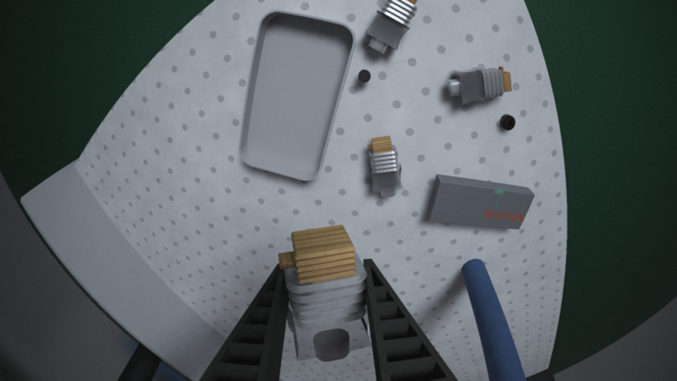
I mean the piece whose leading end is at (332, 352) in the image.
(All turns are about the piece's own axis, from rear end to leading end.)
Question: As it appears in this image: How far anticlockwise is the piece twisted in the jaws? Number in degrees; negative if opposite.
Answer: 12
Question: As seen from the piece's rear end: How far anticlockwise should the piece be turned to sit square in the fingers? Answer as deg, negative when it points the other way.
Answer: -12
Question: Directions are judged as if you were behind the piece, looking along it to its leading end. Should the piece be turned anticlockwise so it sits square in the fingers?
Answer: no
